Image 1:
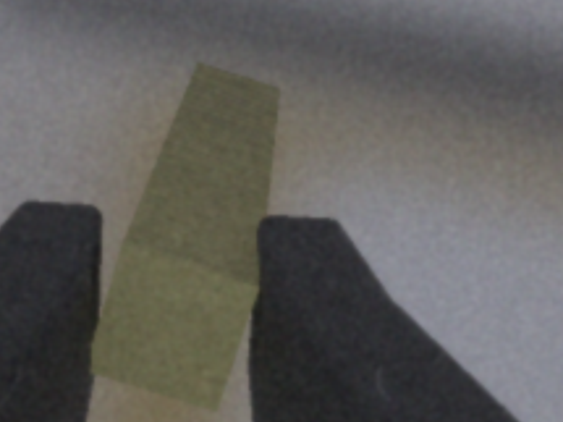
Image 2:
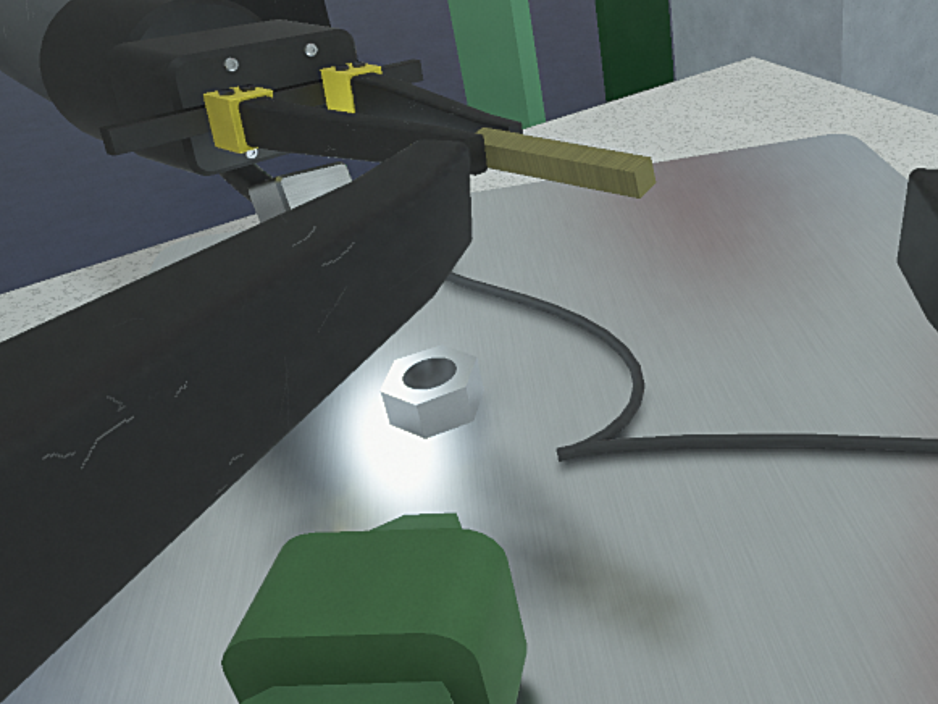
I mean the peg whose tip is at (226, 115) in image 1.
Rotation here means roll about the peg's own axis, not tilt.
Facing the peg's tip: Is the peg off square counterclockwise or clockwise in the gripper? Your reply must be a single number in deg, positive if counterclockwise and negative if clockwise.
13.8

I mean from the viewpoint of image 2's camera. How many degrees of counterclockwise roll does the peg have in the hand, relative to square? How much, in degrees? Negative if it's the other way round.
13.8

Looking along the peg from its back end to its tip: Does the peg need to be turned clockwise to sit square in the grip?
no

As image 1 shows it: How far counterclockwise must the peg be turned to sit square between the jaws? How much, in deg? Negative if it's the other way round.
13.8
